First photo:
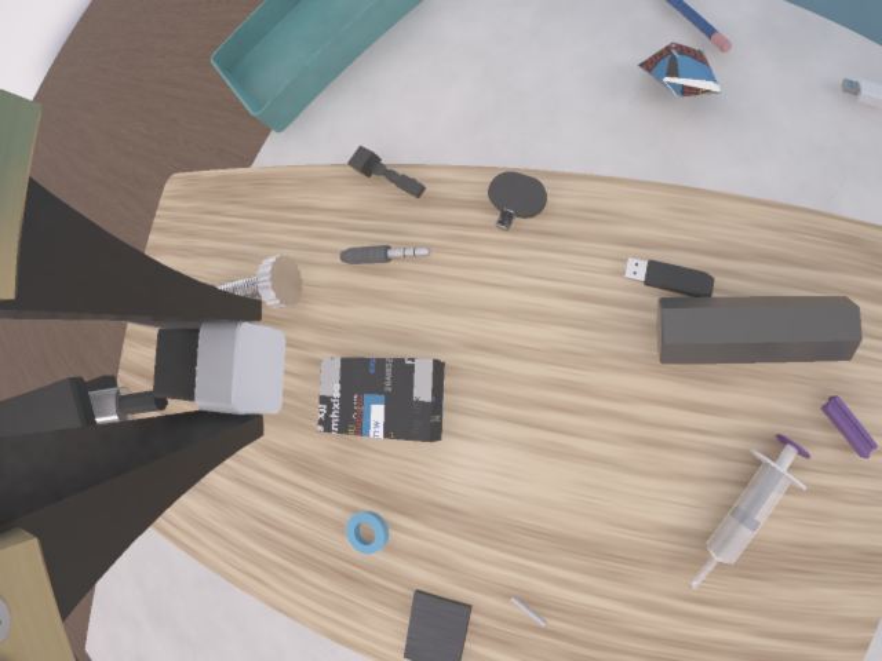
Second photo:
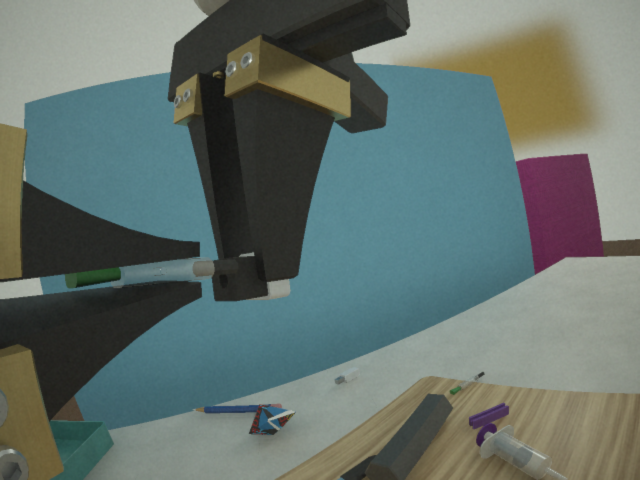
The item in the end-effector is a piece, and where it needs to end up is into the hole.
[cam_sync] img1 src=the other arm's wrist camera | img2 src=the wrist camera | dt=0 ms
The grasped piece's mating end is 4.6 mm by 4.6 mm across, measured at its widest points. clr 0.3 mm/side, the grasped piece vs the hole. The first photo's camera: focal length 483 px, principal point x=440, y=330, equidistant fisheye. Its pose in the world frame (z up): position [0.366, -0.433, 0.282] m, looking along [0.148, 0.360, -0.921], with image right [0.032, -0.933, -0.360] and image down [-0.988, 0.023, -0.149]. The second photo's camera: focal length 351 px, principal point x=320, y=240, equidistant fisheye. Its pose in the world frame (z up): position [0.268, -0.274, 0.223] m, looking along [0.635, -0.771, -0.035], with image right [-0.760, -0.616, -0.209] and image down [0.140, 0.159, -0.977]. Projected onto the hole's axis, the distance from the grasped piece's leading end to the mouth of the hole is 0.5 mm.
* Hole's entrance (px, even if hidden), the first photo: x=177, y=365
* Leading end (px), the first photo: x=161, y=399
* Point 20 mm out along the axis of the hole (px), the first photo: x=124, y=362
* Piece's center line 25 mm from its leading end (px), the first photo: x=96, y=409
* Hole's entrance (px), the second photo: x=223, y=280
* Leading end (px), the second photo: x=233, y=266
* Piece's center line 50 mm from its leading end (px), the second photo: x=92, y=275
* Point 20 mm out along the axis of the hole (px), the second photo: x=172, y=286
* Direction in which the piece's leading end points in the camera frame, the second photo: [0.50, 0.01, 0.87]
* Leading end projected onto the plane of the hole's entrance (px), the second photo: x=234, y=266
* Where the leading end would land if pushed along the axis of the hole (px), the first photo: x=162, y=400
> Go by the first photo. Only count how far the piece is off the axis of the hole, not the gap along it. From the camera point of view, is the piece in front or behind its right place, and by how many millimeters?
In front, 4.3 mm
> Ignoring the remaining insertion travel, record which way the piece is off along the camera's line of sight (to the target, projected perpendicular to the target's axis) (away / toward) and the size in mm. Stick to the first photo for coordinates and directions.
Toward, 4.3 mm
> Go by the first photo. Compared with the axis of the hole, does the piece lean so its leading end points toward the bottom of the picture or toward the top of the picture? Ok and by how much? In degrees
Up, 10°
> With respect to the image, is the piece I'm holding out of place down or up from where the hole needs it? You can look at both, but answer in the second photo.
up
